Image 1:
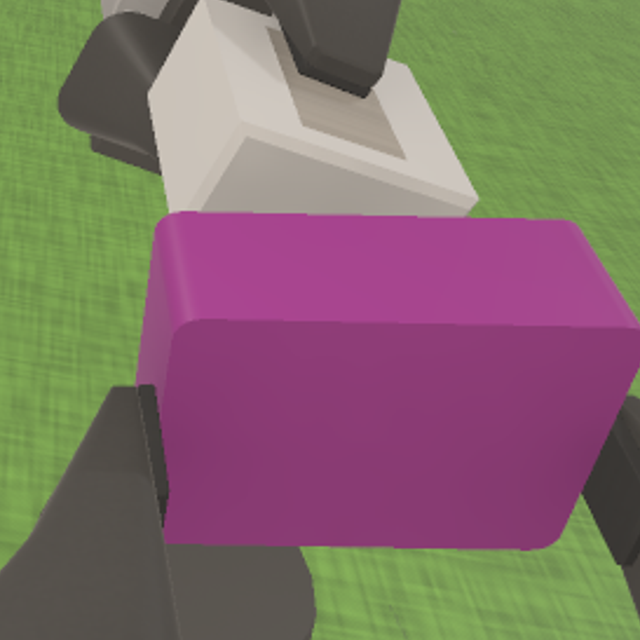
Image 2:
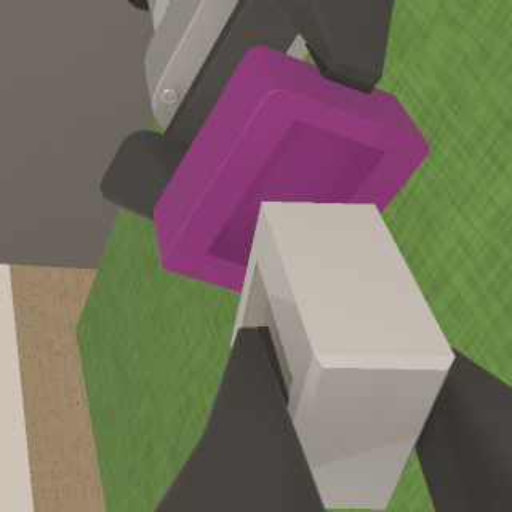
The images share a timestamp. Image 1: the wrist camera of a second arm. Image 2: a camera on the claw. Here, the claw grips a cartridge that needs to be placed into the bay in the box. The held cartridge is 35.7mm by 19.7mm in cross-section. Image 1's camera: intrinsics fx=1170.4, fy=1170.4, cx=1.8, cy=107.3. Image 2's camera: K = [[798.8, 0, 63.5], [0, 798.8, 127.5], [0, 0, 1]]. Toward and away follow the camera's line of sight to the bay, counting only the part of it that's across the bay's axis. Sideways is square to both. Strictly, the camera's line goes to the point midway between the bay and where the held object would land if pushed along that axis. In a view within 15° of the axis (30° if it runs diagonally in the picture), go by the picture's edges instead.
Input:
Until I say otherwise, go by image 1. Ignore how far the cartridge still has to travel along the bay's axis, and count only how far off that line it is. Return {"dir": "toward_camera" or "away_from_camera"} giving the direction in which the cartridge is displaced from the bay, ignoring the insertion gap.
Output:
{"dir": "toward_camera"}

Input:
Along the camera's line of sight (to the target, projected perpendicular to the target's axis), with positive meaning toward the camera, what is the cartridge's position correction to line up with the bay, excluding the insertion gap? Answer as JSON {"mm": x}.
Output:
{"mm": -0.9}

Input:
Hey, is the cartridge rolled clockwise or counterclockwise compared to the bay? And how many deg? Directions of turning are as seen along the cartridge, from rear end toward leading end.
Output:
20° counterclockwise

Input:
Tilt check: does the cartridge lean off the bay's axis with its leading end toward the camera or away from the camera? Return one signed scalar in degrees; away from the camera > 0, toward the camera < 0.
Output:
0

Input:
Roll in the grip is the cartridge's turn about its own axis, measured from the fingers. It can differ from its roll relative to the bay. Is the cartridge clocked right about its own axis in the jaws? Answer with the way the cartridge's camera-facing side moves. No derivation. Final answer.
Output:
no
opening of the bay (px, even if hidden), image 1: (331, 328)
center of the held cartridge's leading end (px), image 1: (326, 221)
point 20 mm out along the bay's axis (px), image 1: (297, 223)
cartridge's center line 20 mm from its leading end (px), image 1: (295, 134)
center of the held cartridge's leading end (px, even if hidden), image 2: (296, 274)
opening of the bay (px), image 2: (291, 205)
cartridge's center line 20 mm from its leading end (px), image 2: (326, 358)
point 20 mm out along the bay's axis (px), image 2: (318, 274)
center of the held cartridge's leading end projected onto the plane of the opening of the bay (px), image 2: (274, 212)
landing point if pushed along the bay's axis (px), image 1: (359, 315)

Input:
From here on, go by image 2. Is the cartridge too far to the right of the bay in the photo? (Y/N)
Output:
N

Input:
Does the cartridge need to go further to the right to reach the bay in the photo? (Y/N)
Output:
Y
